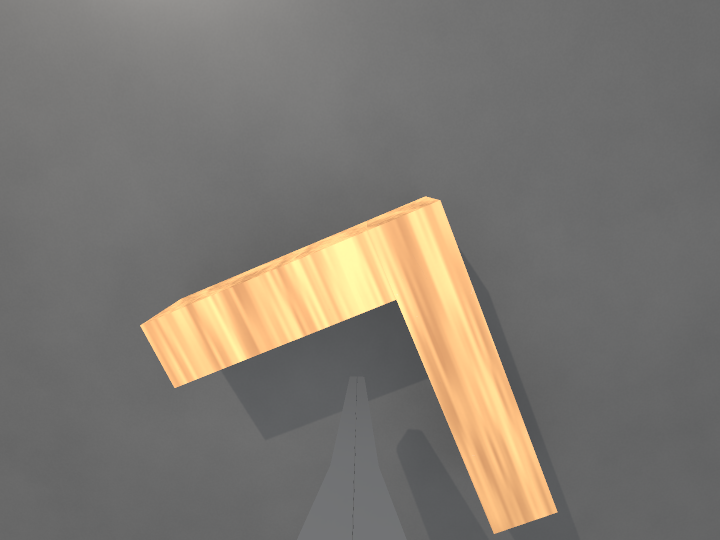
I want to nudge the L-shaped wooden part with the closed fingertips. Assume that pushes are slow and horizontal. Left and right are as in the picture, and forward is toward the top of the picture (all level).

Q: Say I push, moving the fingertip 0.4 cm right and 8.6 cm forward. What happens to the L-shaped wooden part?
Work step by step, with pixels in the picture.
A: The push goes from (356, 393) to (369, 125).
In the picture, it goes mostly up.
The center of mass is at (387, 337). Projected to the push's height, it's at (388, 349).
The push's line passes left of the center of mass.
Pushing up, left of the center of mass, turns it clockwise.
Answer: It slides, and turns clockwise by about 25° (seen from above).
